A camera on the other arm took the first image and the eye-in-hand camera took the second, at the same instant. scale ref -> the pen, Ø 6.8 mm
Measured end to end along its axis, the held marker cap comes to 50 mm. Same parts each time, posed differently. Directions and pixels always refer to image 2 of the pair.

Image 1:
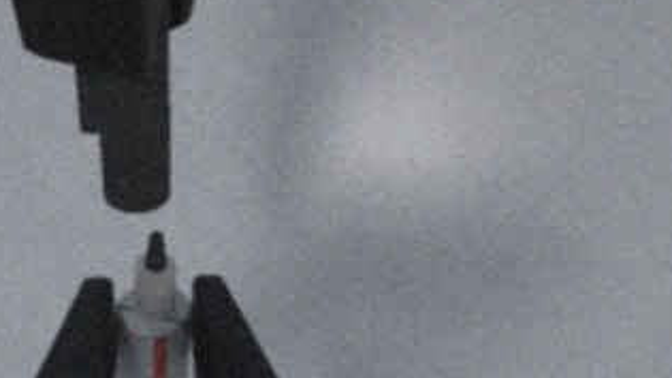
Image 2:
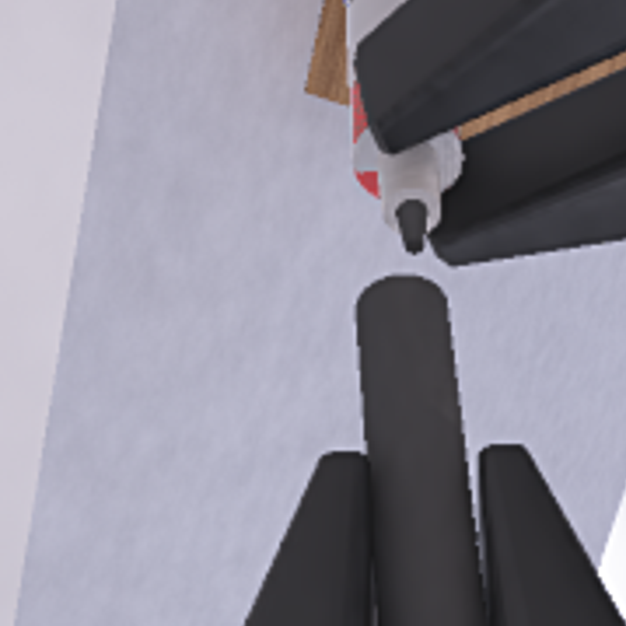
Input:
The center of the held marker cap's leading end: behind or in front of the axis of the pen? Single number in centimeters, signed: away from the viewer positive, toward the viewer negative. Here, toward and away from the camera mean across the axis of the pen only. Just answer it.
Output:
+0.4
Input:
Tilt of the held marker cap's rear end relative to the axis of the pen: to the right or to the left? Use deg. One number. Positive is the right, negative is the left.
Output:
+1.2
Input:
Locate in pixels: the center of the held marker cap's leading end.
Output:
[401, 307]

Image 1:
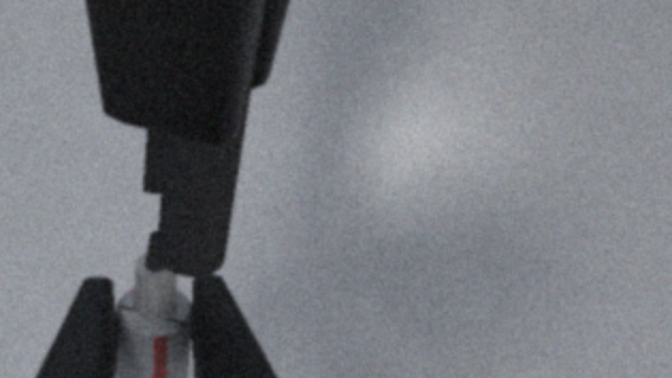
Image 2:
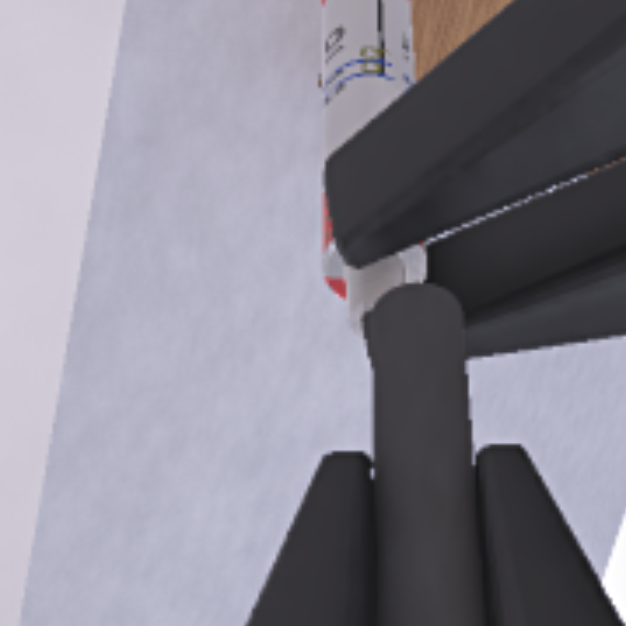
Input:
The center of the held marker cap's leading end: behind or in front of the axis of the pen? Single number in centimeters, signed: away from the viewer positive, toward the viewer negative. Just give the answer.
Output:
-0.6
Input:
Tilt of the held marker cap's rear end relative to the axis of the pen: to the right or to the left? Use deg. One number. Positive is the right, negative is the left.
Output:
-0.4
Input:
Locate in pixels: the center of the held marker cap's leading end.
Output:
[416, 317]

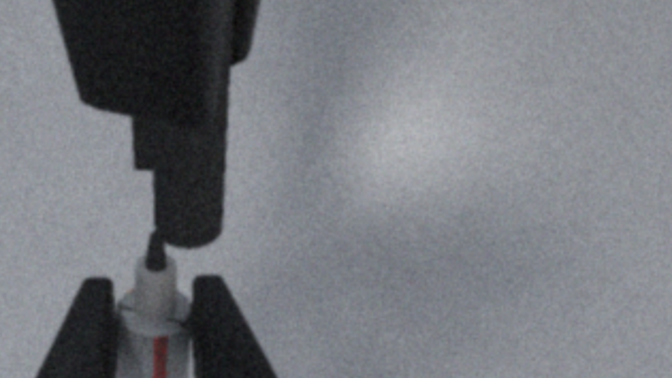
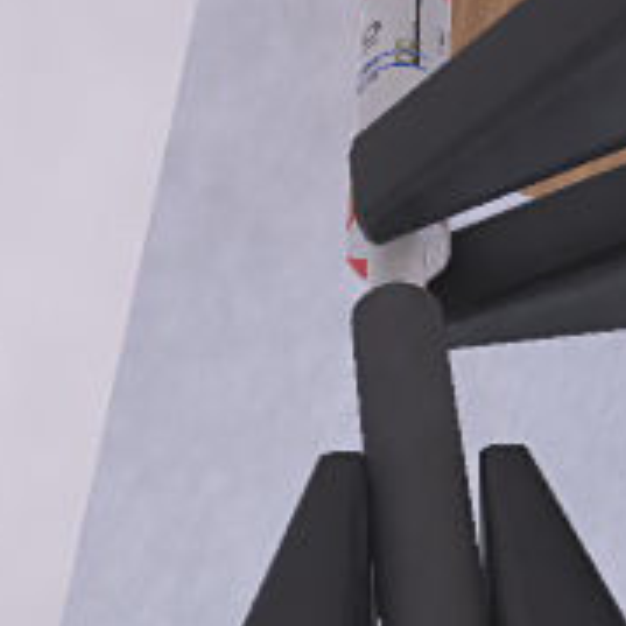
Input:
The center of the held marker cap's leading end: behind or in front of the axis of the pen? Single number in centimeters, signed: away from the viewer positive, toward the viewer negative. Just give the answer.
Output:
-0.5
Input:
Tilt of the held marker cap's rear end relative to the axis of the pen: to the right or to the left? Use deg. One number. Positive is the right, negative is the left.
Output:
+6.1
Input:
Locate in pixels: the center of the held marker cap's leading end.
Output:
[396, 316]

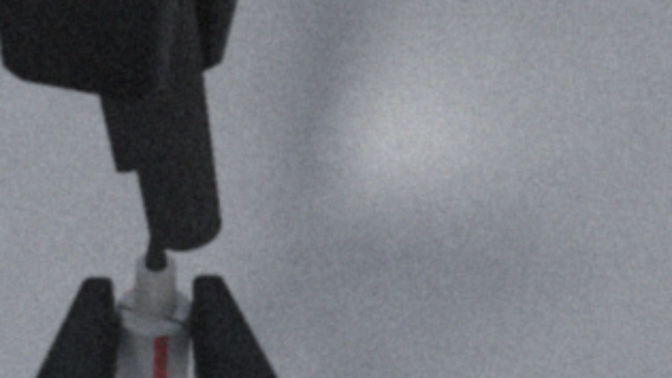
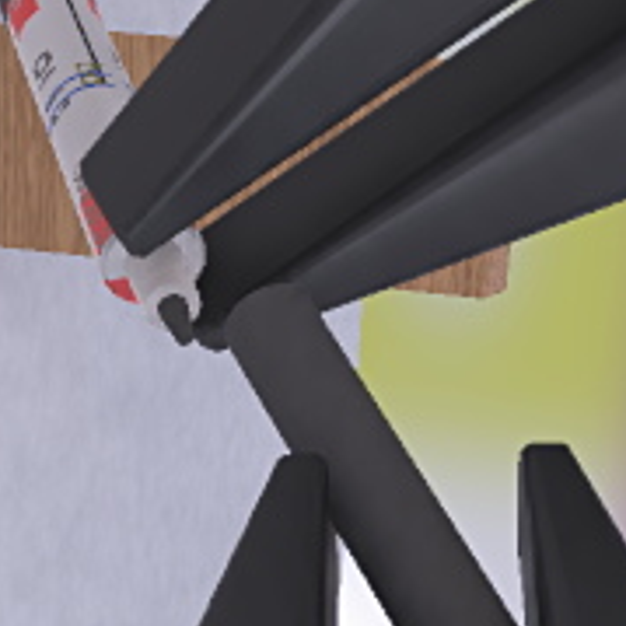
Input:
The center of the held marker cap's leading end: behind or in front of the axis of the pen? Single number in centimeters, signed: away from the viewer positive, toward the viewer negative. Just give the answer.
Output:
-0.5
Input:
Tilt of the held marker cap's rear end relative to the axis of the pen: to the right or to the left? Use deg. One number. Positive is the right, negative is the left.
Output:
+5.1
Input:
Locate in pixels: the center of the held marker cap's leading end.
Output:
[266, 318]

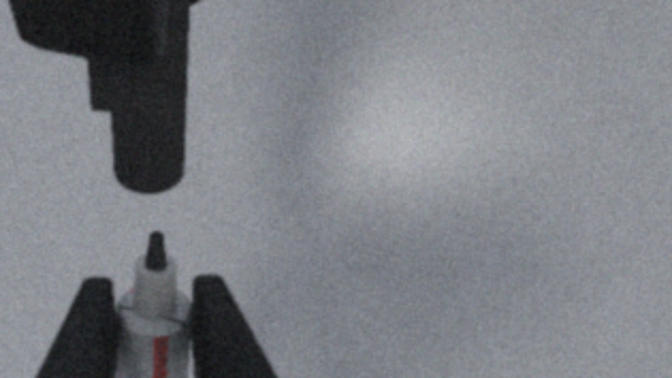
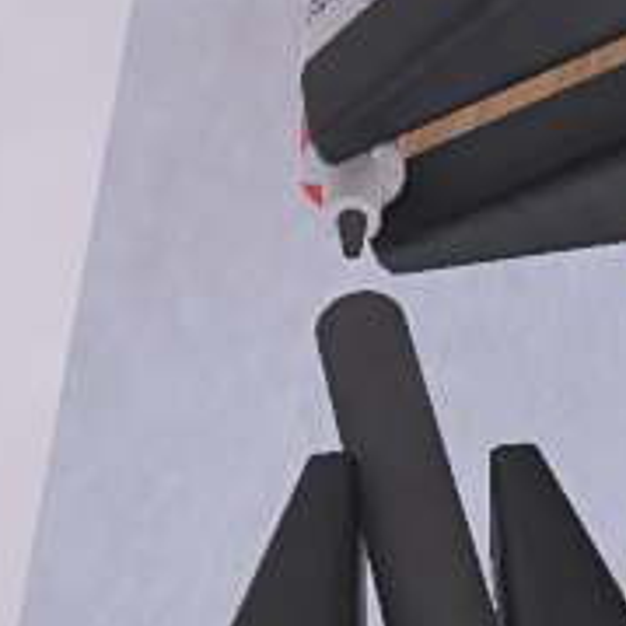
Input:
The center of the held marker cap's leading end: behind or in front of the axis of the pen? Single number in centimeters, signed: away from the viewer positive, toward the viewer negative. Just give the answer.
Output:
+0.1
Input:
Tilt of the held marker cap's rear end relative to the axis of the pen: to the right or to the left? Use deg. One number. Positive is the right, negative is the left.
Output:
+9.2
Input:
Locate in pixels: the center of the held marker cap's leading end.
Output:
[360, 326]

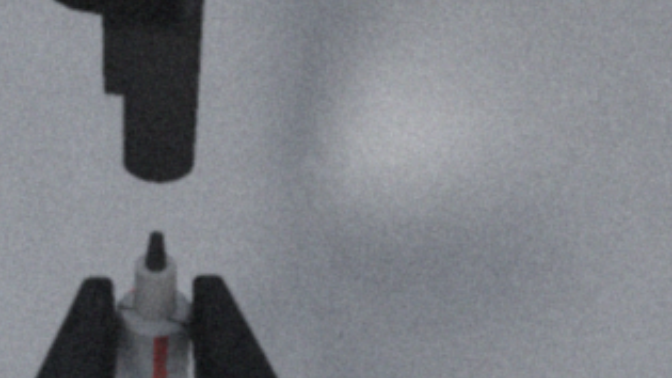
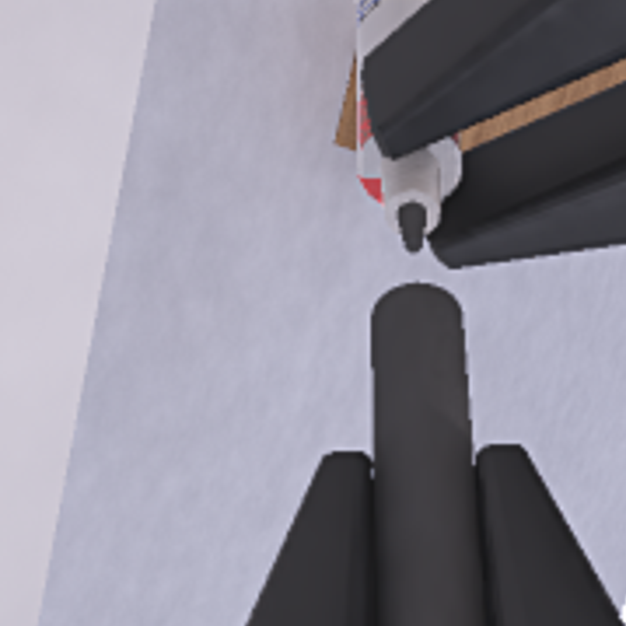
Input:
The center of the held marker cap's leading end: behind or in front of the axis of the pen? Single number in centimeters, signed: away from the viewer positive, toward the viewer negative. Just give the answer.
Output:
0.0
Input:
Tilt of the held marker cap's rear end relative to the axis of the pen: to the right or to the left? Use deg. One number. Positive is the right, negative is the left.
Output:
0.0
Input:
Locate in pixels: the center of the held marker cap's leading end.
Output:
[416, 317]
